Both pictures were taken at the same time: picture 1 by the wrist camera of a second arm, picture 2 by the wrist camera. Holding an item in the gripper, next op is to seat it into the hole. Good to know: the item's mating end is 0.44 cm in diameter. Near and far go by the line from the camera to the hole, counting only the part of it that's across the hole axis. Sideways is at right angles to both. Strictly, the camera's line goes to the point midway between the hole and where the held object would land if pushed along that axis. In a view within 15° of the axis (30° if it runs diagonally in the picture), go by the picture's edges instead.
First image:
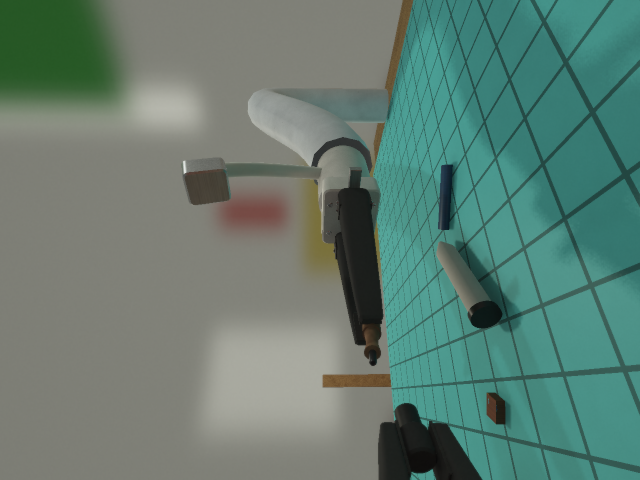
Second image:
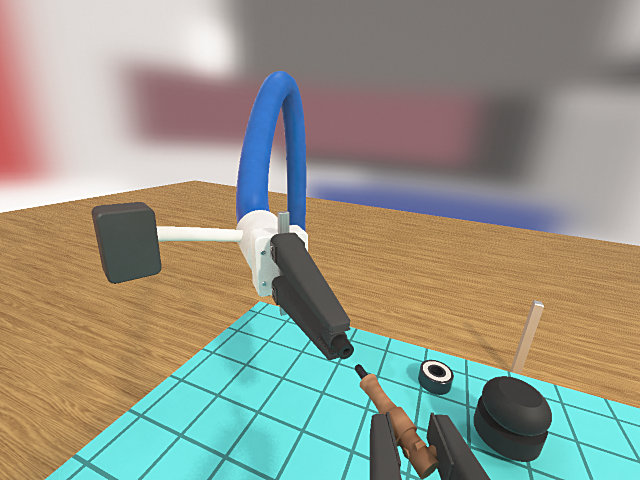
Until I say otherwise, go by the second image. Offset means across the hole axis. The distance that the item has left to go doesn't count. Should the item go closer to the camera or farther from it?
Farther

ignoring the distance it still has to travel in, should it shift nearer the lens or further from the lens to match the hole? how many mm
further from the lens, 14.8 mm

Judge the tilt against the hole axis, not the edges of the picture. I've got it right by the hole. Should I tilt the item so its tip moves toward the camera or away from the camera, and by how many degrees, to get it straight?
Tip away from the camera, 8°

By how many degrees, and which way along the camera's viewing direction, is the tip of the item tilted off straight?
8° toward the camera
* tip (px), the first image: (372, 363)
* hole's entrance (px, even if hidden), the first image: (405, 412)
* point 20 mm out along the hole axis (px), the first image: (396, 382)
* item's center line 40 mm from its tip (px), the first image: (371, 326)
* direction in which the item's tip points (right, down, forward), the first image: [-0.11, 0.24, -0.96]
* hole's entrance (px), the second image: (346, 352)
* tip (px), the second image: (357, 366)
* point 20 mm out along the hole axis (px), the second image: (362, 373)
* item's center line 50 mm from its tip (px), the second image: (419, 456)
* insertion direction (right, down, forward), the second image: [-0.43, -0.34, 0.84]
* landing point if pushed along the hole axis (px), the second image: (336, 338)
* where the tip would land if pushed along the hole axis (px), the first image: (380, 399)
